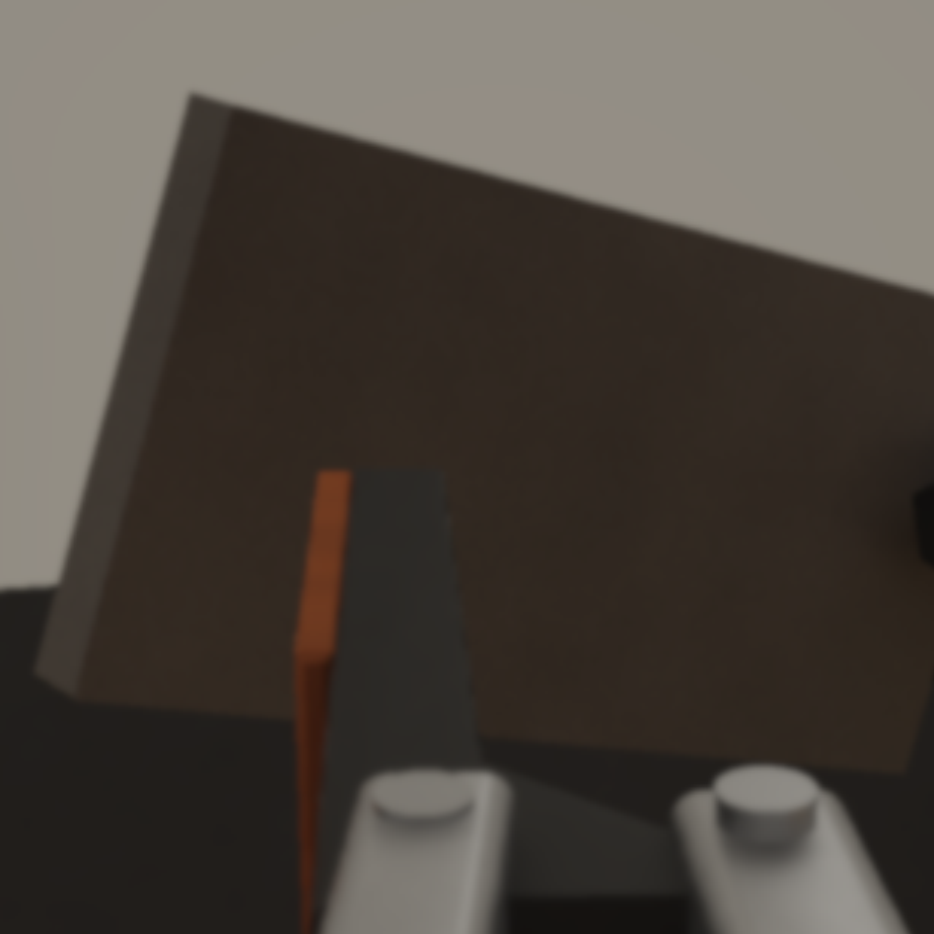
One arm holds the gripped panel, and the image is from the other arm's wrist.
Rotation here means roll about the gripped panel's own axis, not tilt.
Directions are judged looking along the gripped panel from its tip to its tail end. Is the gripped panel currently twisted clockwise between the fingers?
Yes
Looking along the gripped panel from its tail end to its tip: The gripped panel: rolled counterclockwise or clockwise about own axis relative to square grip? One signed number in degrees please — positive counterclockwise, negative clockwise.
30
